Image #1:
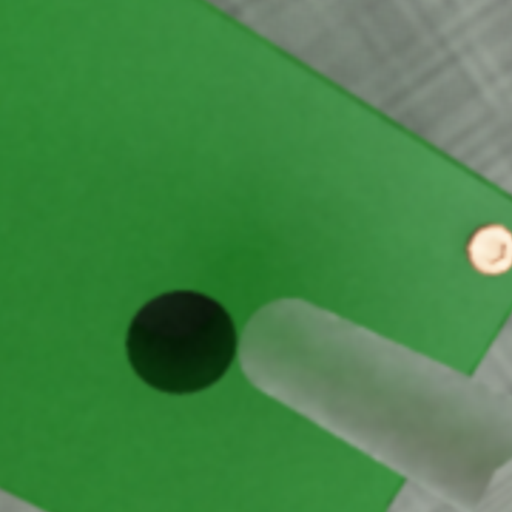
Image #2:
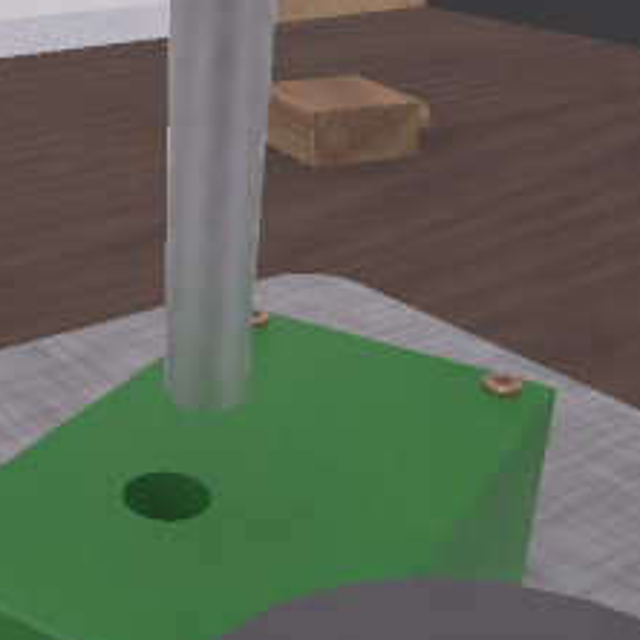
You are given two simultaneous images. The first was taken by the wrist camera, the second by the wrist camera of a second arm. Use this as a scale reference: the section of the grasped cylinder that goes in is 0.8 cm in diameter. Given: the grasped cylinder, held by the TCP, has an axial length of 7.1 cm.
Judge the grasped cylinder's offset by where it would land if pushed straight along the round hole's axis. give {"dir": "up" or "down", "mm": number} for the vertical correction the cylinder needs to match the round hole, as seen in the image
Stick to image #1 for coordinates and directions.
{"dir": "down", "mm": 3.0}
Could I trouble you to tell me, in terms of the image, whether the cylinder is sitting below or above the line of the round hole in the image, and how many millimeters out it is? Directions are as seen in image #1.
Above, 3.0 mm
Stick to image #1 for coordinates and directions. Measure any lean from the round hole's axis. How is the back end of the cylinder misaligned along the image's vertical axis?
Tilted down
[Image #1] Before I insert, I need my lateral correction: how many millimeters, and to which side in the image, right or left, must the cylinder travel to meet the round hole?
7.4 mm, left
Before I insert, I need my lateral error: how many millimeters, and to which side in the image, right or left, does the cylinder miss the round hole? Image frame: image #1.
7.4 mm, right
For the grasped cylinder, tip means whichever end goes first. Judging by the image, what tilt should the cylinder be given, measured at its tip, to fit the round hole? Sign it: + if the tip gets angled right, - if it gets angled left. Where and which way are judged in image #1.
17°
